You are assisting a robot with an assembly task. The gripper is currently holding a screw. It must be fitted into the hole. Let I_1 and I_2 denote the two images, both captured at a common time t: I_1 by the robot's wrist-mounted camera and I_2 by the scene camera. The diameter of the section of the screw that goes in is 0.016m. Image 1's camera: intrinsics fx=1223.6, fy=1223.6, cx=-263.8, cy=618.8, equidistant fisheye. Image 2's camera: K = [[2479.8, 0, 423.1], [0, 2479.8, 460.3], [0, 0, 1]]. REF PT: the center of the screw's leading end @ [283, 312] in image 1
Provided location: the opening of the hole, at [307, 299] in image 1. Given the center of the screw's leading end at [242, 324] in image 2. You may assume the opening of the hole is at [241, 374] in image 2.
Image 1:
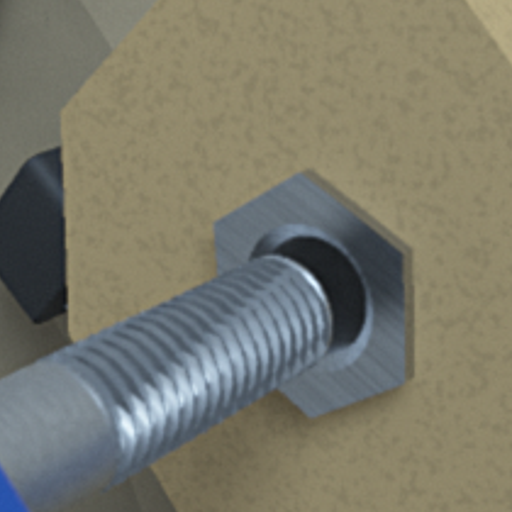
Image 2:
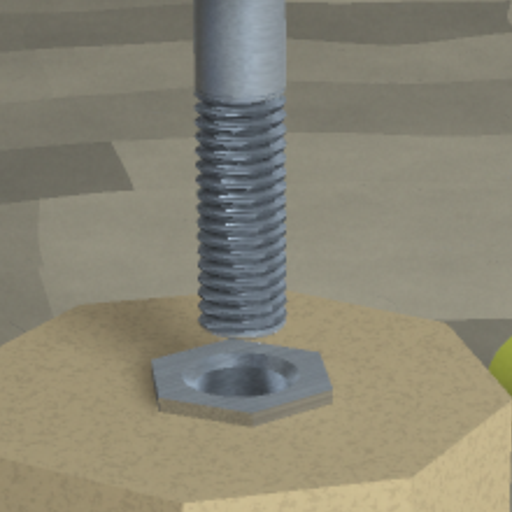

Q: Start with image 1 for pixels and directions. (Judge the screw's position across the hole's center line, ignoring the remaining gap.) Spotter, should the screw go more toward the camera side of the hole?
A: No
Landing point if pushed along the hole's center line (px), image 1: [328, 289]
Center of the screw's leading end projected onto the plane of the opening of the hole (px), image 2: [243, 382]
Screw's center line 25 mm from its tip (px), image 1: [166, 375]
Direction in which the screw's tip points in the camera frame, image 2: [-0.02, 0.91, 0.41]
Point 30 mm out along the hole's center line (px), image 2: [239, 215]
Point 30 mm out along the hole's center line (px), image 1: [176, 368]
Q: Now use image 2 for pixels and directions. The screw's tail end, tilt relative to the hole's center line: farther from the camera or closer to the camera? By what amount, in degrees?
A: 0°
